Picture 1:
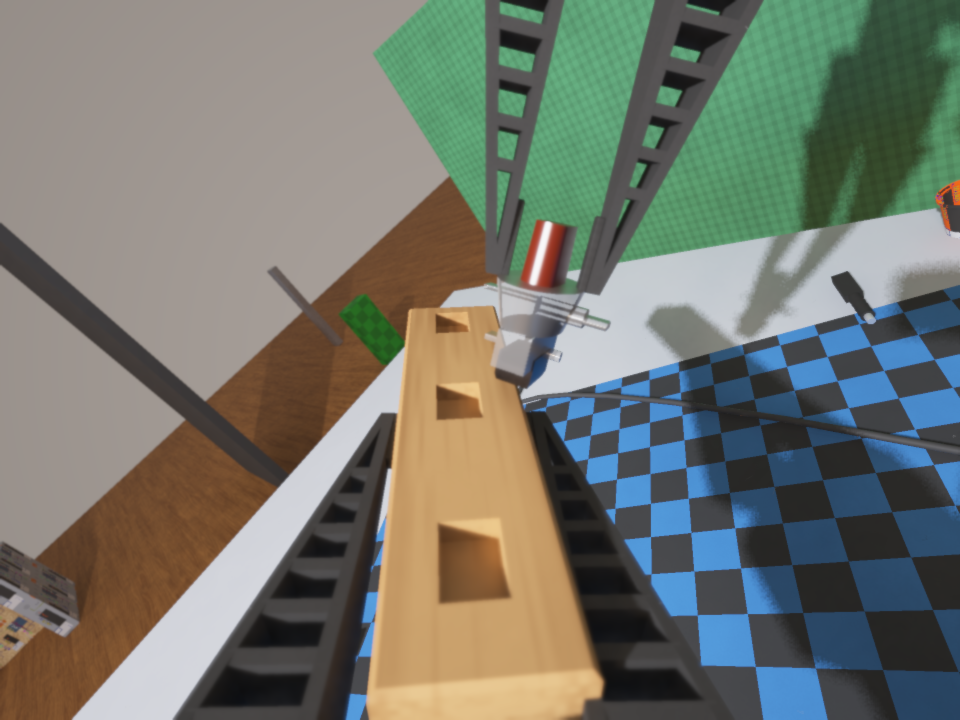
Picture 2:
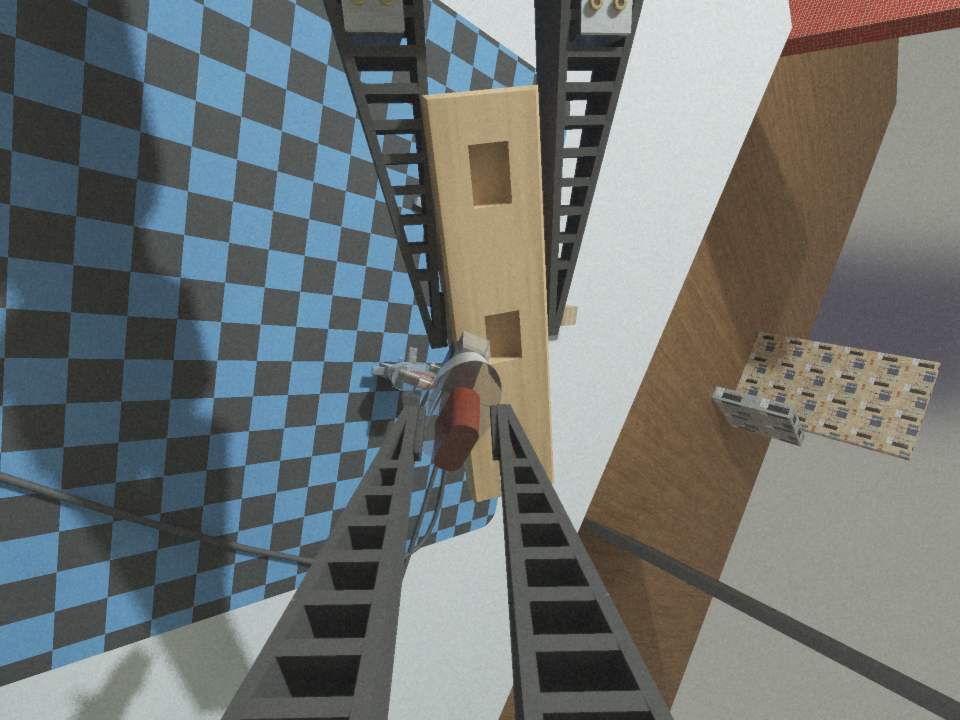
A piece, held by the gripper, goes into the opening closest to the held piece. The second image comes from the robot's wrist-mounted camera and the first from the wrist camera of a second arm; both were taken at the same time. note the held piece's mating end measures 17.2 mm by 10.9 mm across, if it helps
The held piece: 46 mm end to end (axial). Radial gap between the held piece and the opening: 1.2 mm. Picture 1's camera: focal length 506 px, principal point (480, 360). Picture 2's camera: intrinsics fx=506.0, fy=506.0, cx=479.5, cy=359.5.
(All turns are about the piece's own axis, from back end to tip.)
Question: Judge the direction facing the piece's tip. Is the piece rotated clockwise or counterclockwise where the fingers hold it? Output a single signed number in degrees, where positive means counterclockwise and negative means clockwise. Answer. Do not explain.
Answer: 25
